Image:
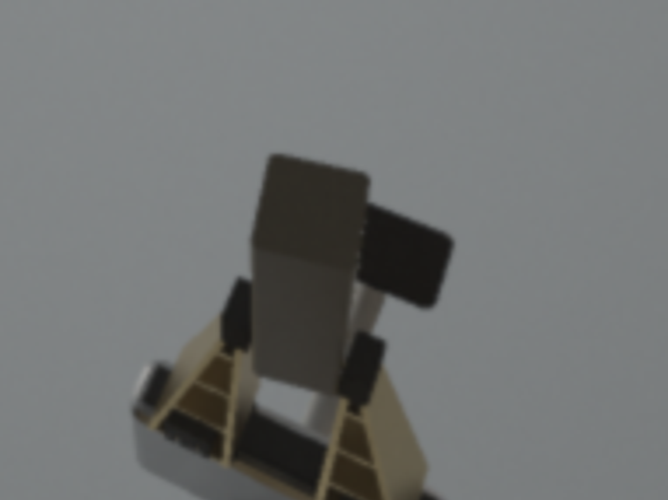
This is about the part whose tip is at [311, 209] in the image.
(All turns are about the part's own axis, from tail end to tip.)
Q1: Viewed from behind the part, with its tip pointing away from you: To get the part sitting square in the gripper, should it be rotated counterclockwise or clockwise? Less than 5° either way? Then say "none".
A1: counterclockwise
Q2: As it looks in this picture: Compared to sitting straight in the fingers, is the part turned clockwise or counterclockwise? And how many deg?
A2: counterclockwise, 10°
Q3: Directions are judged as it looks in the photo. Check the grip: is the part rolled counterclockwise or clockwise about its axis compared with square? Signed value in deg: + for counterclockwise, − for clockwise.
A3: +10
